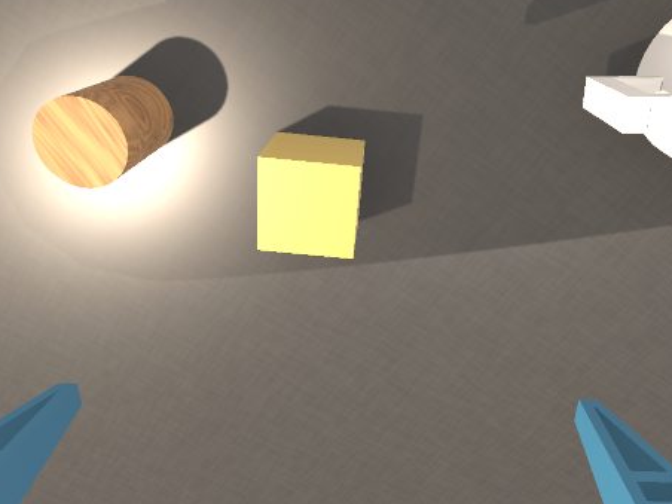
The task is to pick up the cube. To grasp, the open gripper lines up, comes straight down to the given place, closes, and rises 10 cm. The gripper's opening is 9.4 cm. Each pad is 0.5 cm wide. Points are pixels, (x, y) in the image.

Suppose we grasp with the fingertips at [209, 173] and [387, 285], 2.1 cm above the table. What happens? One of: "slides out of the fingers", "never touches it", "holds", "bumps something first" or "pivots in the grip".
slides out of the fingers
